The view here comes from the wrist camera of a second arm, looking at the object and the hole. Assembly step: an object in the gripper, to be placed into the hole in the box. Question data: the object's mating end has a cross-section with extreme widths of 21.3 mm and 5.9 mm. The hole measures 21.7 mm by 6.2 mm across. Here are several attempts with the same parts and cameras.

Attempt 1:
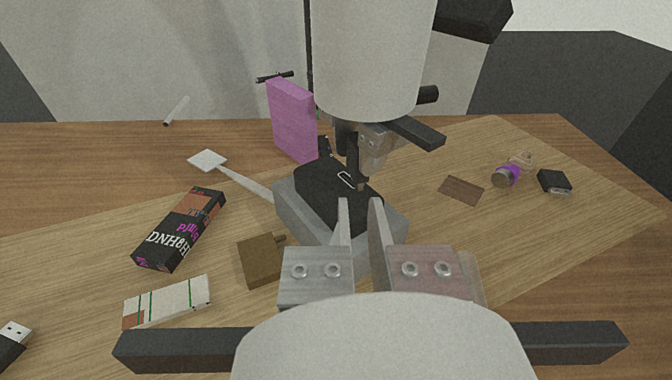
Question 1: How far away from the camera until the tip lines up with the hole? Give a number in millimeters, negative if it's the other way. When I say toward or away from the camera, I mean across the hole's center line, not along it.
15.5

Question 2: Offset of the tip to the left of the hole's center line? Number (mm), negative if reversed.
-6.5

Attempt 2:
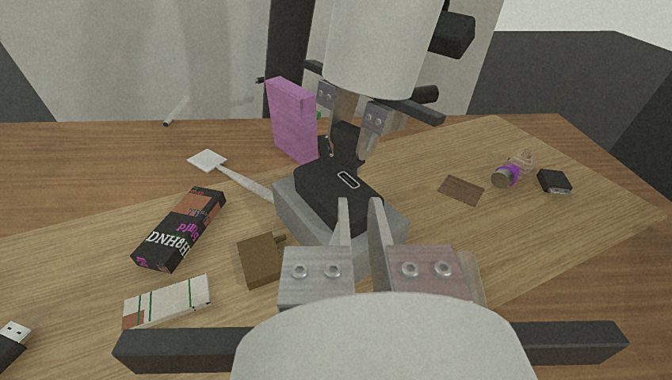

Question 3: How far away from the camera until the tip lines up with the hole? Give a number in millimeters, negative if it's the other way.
-0.1

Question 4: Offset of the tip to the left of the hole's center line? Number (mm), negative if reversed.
-0.1

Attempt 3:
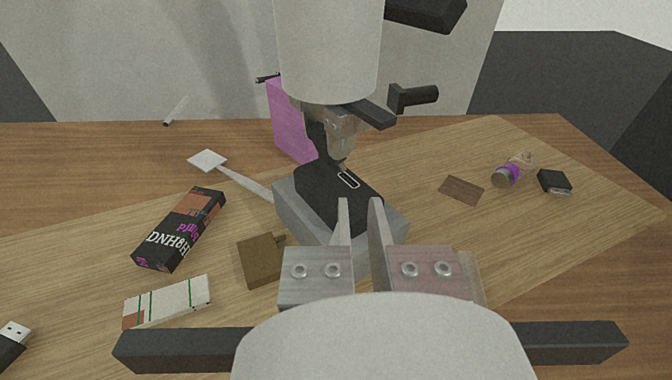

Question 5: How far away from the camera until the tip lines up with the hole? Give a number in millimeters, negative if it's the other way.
-1.1

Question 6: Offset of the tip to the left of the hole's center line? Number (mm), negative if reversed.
9.6

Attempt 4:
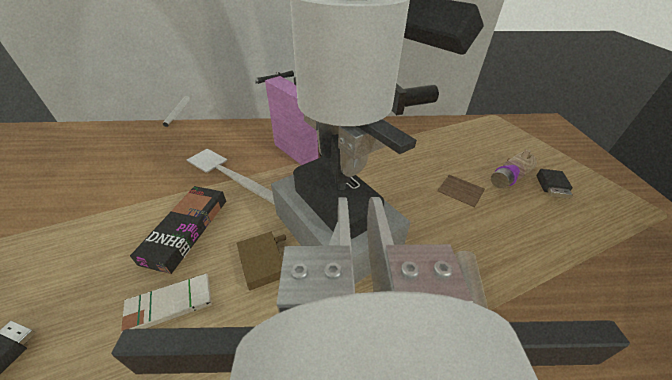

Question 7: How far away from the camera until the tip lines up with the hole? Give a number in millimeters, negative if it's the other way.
5.2

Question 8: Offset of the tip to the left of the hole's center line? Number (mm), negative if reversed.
7.5

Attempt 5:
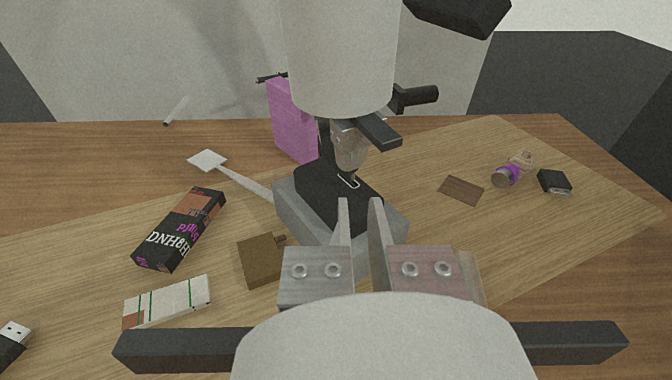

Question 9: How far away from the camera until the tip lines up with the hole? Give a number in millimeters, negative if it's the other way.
7.4

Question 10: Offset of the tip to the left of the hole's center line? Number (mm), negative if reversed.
4.0
